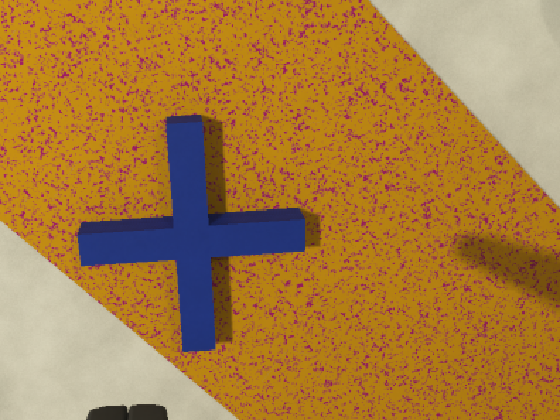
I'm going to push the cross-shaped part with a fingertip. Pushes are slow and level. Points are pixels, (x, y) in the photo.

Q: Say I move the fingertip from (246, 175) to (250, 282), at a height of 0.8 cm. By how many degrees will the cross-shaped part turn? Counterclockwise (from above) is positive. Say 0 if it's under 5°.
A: -36
